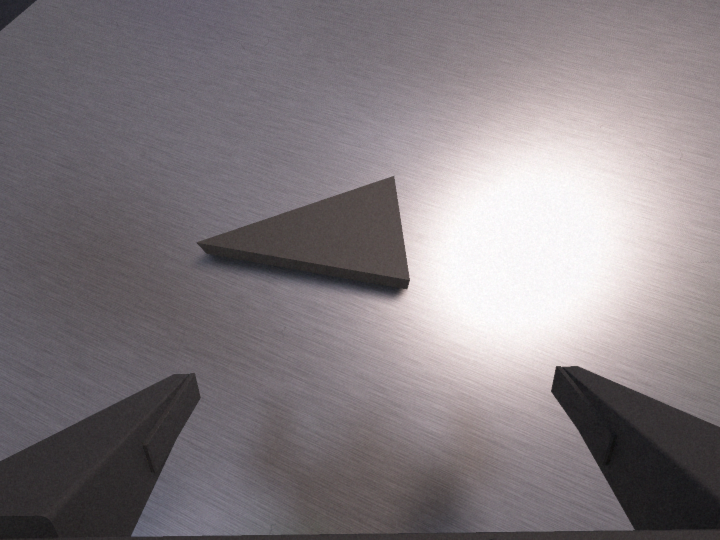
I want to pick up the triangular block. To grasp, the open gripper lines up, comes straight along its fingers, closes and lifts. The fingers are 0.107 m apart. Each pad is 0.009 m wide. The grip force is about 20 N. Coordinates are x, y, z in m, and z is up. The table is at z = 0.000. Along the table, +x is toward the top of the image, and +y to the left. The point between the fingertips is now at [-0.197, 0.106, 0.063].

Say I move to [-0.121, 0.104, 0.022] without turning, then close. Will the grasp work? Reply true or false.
false

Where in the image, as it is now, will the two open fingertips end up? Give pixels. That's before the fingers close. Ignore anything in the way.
[264, 231] and [485, 226]

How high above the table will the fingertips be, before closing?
0.022 m
